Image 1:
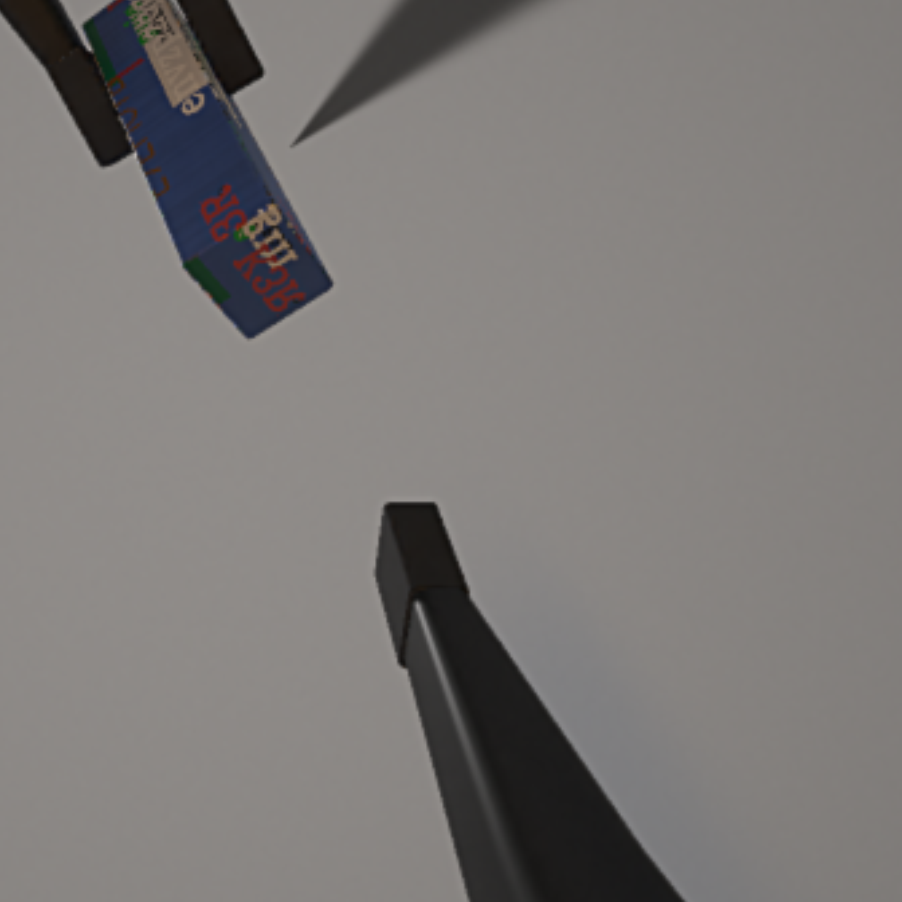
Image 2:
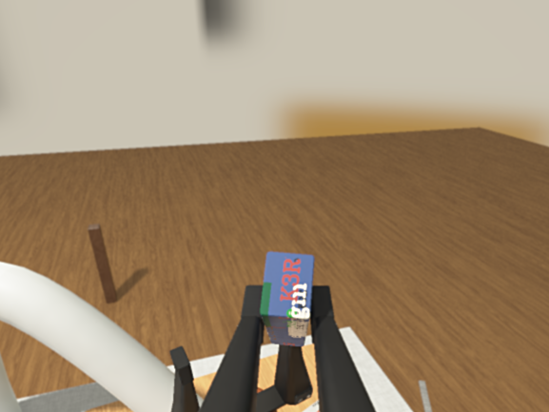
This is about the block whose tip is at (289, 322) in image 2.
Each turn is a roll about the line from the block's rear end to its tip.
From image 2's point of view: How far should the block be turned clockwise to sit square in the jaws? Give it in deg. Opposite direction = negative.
-5

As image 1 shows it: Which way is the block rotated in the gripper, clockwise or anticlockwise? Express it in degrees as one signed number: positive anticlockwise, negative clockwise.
5

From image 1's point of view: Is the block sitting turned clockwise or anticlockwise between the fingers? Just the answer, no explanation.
Anticlockwise
